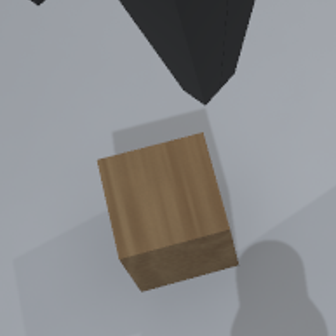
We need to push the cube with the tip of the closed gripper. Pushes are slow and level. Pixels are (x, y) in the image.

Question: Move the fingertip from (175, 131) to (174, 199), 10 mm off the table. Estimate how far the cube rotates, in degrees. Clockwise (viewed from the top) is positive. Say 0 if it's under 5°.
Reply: 0
